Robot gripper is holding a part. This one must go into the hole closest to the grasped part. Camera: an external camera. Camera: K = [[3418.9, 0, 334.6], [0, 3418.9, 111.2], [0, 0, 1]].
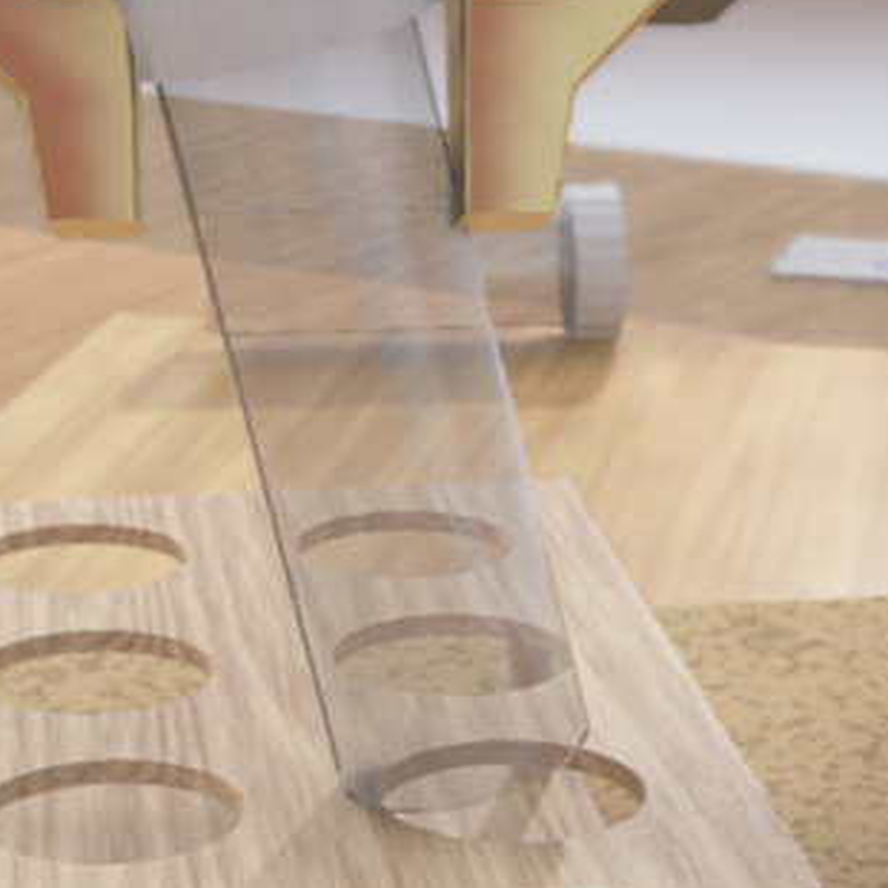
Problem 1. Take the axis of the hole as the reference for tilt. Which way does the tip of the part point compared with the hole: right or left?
Right
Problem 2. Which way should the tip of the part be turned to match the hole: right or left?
Left
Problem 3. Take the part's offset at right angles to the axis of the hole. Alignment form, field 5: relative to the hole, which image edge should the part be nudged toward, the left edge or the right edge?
Right edge
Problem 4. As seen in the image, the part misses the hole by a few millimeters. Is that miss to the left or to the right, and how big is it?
To the left, 3.9 mm
